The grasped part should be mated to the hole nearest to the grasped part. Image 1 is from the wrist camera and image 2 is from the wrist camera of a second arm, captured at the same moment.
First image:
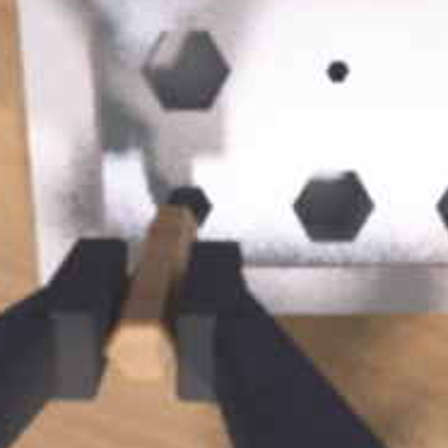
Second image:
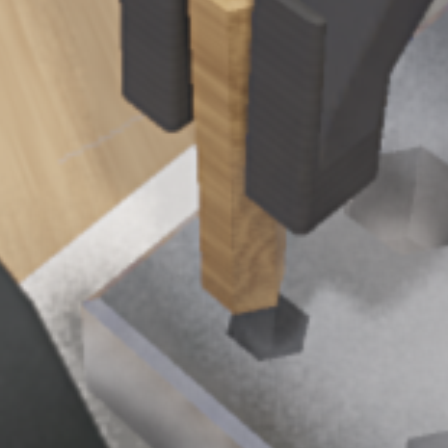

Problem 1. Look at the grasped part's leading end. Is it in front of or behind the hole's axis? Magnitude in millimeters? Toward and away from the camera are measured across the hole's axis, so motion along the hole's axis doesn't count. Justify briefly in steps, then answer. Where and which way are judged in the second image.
The second image: tip at (243, 281), hole at (268, 325)
The first image: tip at (173, 226), hole at (188, 207)
Let g be the gap along the axis, d the offset away from the second image's camera, and s the offset to the right in the second image
s ≈ -3.3 mm
In the second image it looks 4.8 mm out along the axis: 0.54 g + 0.84 d + 0.01 s = 4.8
In the first image it looks 4.5 mm out along the axis: 0.24 g - 0.59 d - 0.77 s = 4.5
Solving: g = 8.6 mm, d = 0.2 mm
Answer: behind, 0.2 mm
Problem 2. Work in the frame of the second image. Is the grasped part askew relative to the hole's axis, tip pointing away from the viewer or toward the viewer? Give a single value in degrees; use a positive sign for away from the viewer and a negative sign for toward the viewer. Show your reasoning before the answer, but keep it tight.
If it were straight, the grasped part would be seen about 34° from end-on
It's seen about 32° from end-on
Its tail end leans 34 - 32 = 2° toward the viewer, so its tip points away from the viewer
Answer: 2
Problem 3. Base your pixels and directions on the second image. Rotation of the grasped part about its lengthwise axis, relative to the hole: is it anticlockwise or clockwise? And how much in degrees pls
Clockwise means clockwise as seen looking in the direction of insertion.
clockwise, 1 degree
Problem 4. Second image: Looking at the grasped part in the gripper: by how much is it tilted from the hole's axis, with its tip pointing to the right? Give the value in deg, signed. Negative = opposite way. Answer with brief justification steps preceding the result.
Tip at (243, 281)
50 mm back along its center line: (240, 17)
If it were straight, that would be at (256, 7)
The difference has a component of 16.1 px to the left
At about 9.92 px/mm, that's 16.1 / 9.92 = 1.6 mm
Its tail end leans asin(1.6 / 50) = 2° that way, so its tip points to the right
Answer: 2
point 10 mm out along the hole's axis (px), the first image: (186, 218)
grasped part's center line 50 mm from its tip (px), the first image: (146, 329)
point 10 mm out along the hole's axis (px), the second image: (271, 280)
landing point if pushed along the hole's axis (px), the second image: (241, 320)
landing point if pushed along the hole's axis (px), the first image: (176, 215)
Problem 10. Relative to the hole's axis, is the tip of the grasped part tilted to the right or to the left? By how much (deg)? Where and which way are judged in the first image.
0 degrees
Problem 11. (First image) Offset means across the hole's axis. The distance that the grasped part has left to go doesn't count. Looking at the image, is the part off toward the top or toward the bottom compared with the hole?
It's off toward the bottom of the image.
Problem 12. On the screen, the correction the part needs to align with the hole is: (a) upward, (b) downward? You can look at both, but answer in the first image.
(a) upward
